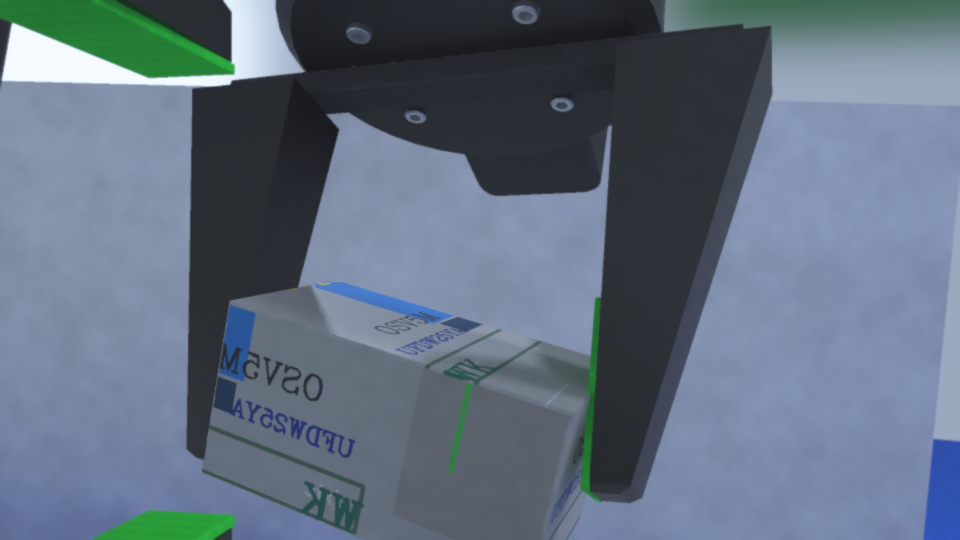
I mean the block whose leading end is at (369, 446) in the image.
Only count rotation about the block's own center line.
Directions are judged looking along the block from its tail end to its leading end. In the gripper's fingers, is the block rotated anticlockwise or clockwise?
Anticlockwise
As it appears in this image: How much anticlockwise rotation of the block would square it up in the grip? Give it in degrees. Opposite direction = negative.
15
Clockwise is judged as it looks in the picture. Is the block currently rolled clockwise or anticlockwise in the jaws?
Clockwise
